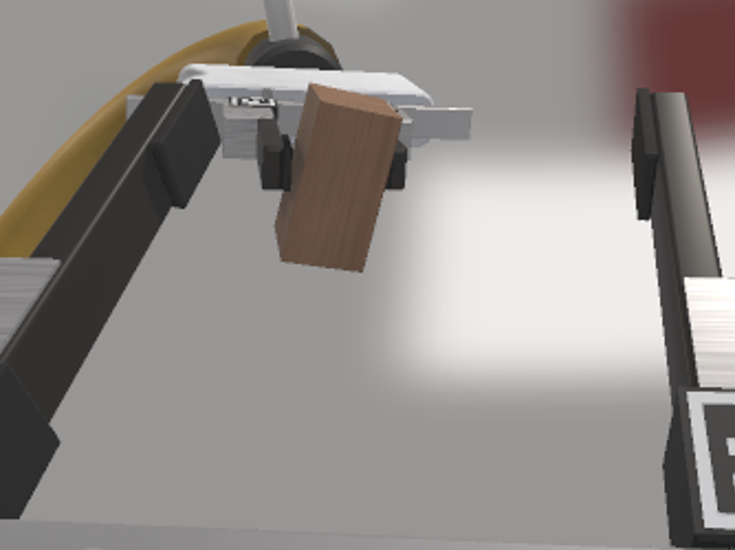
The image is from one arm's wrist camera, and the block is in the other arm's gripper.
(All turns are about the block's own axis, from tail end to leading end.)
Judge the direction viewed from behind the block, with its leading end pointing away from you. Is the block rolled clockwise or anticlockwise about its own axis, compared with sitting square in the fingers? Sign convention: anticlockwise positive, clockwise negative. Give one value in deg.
10.7

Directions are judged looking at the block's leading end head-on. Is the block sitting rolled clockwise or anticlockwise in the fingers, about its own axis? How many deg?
clockwise, 10.7 degrees
